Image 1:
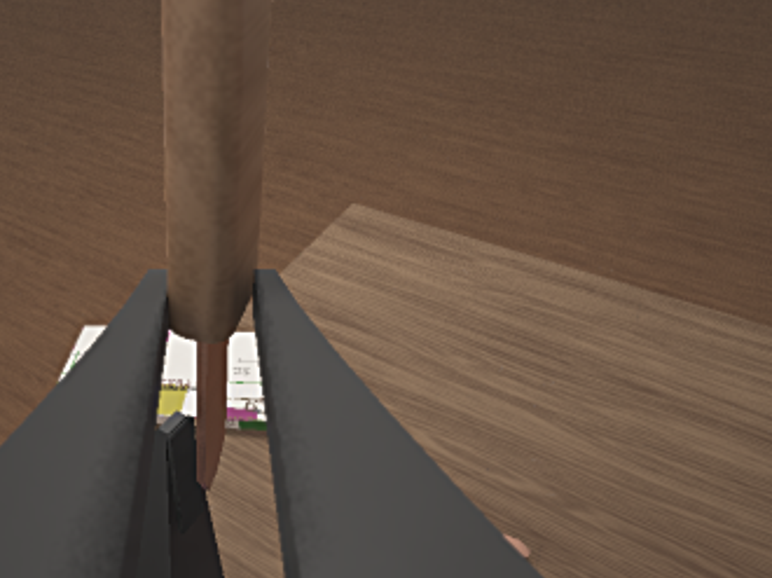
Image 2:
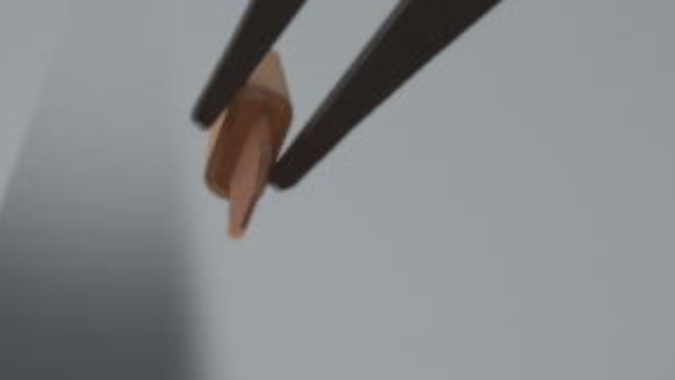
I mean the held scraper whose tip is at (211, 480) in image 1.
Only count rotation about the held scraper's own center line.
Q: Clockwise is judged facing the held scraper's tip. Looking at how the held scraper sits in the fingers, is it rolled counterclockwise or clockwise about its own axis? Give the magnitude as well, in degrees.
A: Counterclockwise, 18.7 degrees

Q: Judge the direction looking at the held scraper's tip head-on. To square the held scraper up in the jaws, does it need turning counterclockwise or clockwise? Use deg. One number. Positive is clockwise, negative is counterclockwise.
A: 18.7

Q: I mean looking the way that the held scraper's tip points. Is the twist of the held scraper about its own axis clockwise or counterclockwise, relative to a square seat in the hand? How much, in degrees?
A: Clockwise, 18.7 degrees

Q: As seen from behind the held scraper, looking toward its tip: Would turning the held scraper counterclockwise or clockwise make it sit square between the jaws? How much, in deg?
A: Counterclockwise, 18.7 degrees
